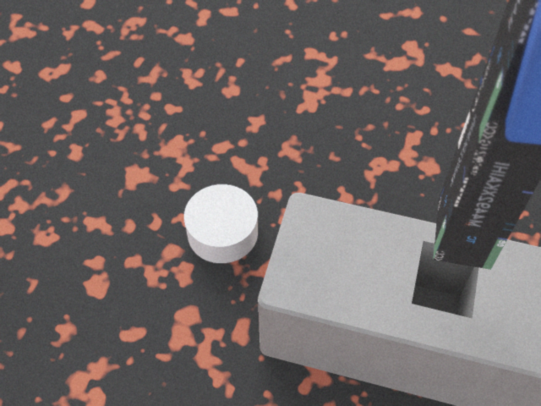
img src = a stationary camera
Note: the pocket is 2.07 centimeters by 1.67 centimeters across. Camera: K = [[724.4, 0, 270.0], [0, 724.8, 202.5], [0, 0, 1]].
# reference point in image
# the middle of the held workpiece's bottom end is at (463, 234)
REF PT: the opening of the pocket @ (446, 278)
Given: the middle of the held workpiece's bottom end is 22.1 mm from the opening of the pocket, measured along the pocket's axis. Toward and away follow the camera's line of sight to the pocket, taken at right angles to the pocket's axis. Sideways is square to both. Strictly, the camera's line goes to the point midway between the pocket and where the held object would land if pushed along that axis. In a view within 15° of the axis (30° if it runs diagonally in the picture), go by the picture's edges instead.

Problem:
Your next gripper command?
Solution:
Turn the held workpiece 4° clockwise, as seen from its back end. Move the held workpiece 1.3 mm toward the camera. Then push it straight in.

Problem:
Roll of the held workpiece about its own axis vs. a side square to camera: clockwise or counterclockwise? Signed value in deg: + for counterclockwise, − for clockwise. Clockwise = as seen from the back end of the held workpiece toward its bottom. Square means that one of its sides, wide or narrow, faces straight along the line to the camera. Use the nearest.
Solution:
16
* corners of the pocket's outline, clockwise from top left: (423, 240), (480, 254), (472, 318), (411, 303)
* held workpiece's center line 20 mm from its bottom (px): (482, 191)
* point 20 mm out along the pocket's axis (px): (462, 243)
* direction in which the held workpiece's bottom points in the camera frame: [0.01, 0.53, 0.85]
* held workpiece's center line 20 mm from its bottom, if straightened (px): (482, 190)
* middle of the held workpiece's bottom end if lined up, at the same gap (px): (464, 238)
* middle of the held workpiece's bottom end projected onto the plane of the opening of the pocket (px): (446, 273)
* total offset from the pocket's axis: 1.4 mm
